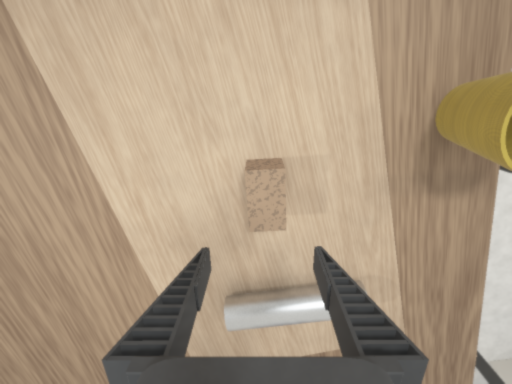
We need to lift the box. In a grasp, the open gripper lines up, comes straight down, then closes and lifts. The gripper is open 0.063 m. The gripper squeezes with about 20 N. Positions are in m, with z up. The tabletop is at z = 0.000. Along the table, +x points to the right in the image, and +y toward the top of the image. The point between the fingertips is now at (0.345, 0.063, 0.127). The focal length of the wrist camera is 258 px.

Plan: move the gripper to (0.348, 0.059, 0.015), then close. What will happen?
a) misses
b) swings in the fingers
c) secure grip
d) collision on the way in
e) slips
c

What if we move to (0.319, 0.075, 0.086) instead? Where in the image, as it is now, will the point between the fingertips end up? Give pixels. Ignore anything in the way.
(225, 211)

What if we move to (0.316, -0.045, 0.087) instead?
(228, 331)
